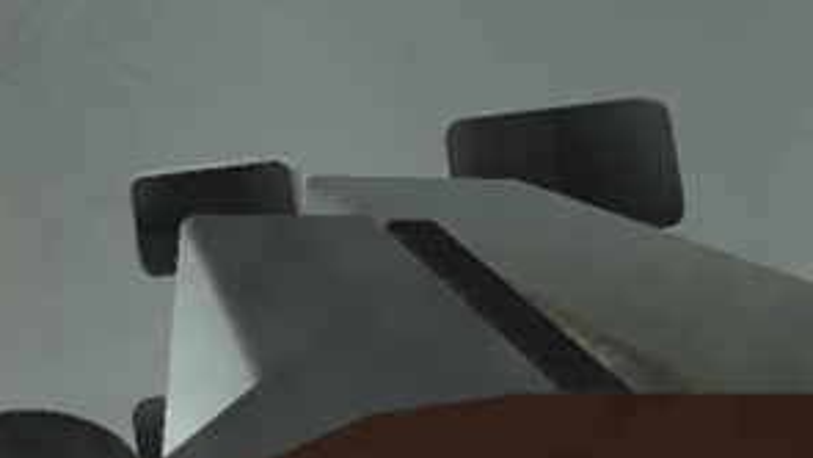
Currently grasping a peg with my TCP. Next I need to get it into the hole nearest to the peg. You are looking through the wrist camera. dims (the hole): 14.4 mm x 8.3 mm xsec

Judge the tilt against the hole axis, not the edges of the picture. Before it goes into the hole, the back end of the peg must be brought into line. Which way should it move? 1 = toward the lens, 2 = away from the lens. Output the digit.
2
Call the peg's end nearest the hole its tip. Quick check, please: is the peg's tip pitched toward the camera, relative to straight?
No
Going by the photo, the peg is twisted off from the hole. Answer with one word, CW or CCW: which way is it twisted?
CW
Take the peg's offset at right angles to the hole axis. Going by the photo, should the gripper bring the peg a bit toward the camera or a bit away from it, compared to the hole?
A bit away from the camera, 4.5 mm.
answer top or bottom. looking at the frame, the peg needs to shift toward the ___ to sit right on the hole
bottom
